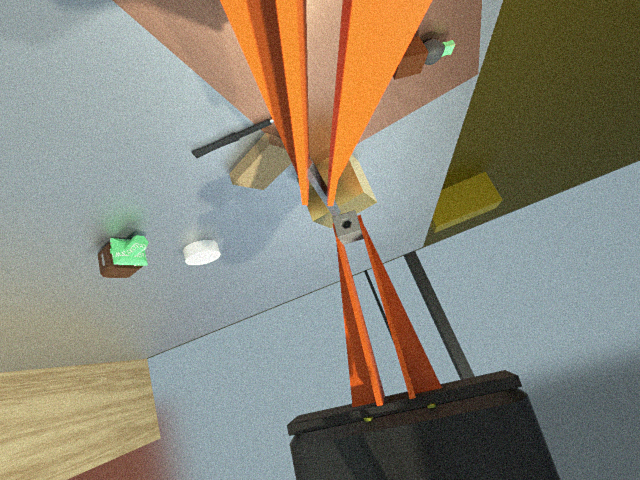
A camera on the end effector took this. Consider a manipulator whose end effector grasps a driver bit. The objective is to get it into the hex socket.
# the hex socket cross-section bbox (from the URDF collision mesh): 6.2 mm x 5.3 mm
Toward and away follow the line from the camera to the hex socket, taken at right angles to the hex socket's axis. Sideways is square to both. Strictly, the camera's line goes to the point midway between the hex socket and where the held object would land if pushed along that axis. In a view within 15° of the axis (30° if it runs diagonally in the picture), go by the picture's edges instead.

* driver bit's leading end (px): (335, 211)
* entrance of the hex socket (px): (346, 223)
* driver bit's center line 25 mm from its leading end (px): (325, 195)
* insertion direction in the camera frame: [0.20, 0.19, 0.96]
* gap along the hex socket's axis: 27.1 mm
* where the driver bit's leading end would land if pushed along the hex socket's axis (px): (343, 224)
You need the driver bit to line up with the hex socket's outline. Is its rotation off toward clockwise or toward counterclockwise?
It's off toward clockwise.
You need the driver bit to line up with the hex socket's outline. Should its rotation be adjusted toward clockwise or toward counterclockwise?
It should be adjusted toward counterclockwise.
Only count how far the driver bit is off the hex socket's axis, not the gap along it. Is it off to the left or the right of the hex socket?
left
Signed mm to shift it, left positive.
-1.8 mm
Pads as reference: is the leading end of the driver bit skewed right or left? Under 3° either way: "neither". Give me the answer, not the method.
right
